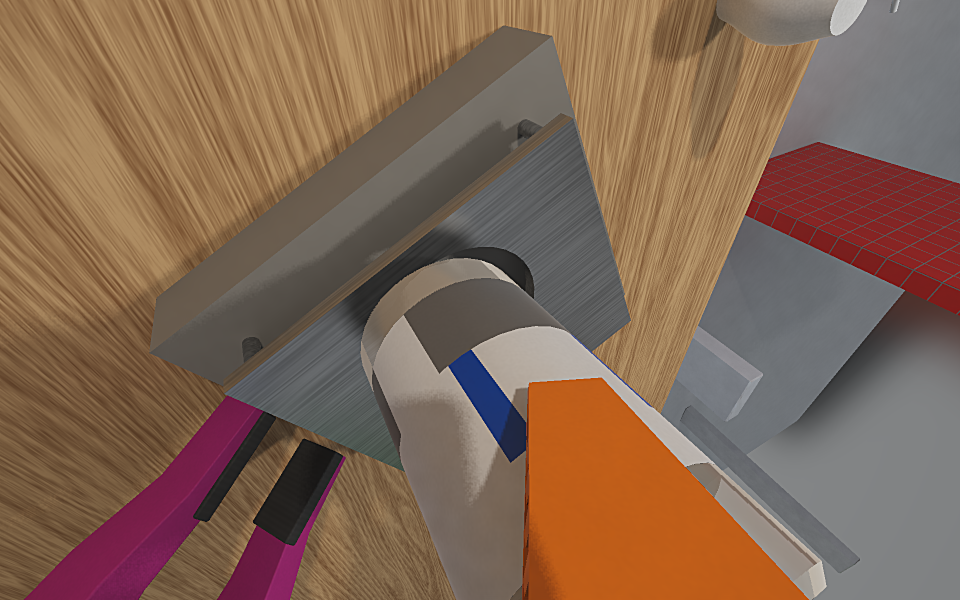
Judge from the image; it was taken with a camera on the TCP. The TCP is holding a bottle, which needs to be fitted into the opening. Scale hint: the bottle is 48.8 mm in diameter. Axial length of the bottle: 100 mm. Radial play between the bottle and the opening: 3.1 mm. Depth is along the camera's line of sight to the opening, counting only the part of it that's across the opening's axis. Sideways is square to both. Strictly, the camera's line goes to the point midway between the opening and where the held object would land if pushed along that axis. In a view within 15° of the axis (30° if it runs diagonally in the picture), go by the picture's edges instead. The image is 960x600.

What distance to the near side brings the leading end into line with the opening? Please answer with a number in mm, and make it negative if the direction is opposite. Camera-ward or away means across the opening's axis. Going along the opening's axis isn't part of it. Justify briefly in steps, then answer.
Leading end at (443, 331), opening at (464, 320)
Gap along the axis ≈ 10.1 mm
Pushed straight in, it lands at (430, 310)
Its miss has a component of 27.2 px to the near side
Scale that way ≈ 2.16 px/mm
Offset = 27.2 / 2.16 = 12.6 mm
Final answer: -12.6
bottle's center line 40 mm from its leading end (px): (515, 433)
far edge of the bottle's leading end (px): (472, 371)
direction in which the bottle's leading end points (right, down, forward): [-0.45, -0.51, 0.73]
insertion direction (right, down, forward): [-0.46, -0.57, 0.68]
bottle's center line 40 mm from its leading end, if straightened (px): (515, 441)
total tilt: 5 deg
